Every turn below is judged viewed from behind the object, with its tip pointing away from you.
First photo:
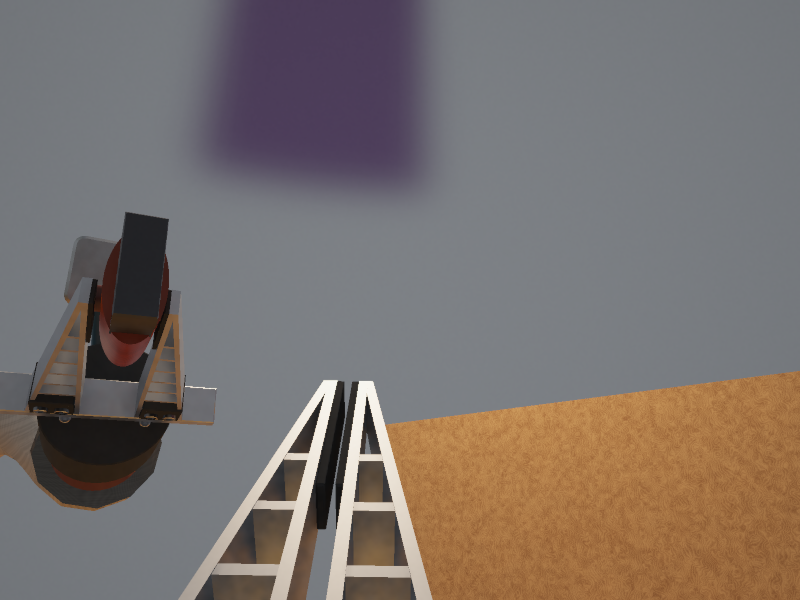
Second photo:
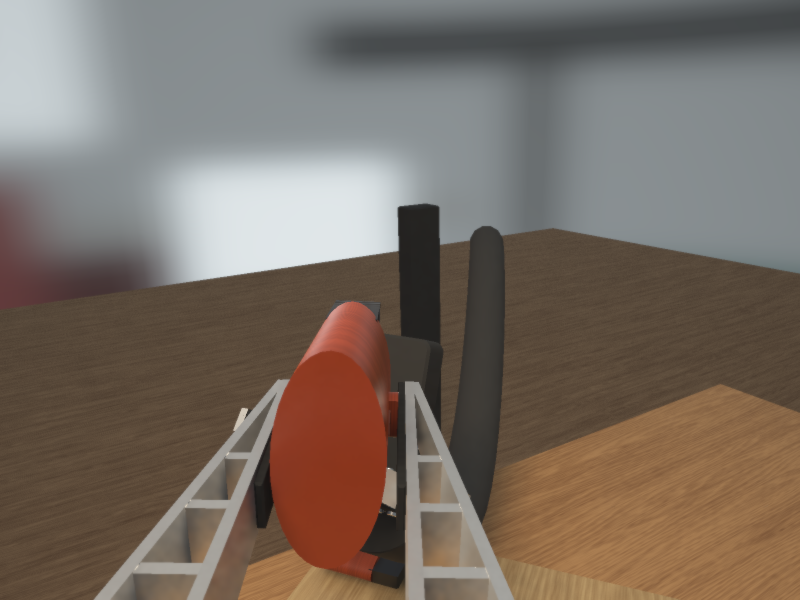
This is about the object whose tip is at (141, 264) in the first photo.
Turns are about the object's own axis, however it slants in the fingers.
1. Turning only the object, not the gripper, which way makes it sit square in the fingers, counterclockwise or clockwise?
Counterclockwise
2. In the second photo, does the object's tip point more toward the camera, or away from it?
Away
